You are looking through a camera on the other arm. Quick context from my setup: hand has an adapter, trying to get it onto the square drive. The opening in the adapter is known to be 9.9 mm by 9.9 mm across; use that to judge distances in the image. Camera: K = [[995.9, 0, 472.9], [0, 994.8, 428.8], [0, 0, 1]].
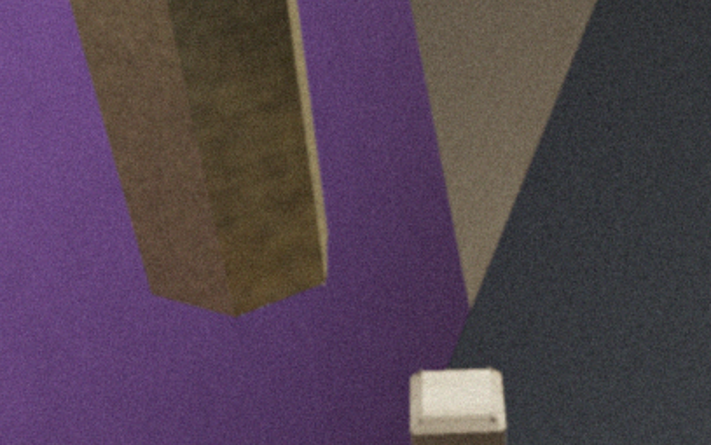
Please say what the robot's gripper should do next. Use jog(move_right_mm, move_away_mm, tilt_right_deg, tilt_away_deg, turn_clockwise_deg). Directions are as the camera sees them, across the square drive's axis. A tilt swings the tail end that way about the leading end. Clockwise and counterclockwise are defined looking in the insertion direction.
jog(21.2, -27.2, 0, 0, 33)
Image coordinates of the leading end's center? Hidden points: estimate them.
(243,263)
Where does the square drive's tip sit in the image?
(456,392)
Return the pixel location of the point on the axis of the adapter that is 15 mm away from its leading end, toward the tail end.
(219,145)
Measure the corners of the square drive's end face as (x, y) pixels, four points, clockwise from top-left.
(417,369), (493,366), (497,415), (417,418)
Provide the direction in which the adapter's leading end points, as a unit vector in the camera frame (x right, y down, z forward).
[0.02, 0.75, 0.67]
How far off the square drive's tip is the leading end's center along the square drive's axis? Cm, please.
0.10 cm
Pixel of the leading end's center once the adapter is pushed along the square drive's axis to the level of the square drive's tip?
(244,270)
